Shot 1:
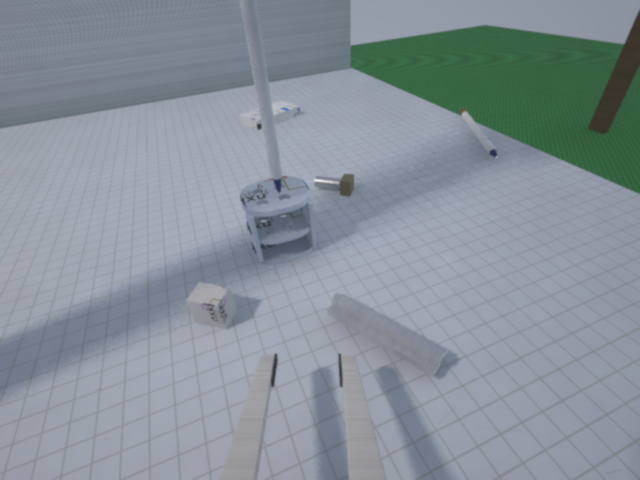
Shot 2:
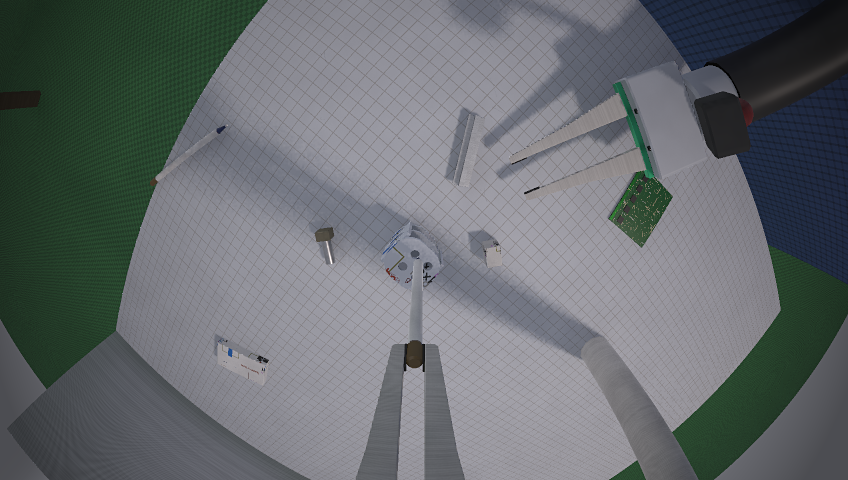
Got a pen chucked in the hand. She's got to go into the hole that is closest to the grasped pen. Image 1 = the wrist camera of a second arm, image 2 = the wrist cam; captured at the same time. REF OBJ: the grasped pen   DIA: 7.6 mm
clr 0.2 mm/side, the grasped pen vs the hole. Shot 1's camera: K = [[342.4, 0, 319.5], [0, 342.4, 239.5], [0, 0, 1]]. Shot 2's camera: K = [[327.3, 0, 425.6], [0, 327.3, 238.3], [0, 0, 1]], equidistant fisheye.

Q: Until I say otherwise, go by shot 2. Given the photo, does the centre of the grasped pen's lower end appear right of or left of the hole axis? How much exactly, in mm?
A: 3 mm right
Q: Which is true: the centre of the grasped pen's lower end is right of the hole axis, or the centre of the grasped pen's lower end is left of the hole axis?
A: Right
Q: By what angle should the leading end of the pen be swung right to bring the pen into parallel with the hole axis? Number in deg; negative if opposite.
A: 0
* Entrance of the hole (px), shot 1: (284, 197)
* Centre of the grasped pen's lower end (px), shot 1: (280, 196)
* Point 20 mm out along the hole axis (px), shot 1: (280, 170)
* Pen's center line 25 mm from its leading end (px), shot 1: (274, 161)
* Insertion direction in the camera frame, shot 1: [0.06, 0.78, 0.63]
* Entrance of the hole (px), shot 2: (415, 254)
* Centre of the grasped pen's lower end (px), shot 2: (418, 257)
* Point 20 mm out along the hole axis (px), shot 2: (414, 263)
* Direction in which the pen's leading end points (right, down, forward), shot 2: [-0.01, -0.29, 0.96]
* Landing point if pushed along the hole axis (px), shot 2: (418, 256)
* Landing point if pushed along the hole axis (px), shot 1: (280, 199)
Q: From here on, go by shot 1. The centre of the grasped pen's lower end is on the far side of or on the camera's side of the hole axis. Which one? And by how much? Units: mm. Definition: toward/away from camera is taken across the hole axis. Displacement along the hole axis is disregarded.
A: 2 mm to the camera's side
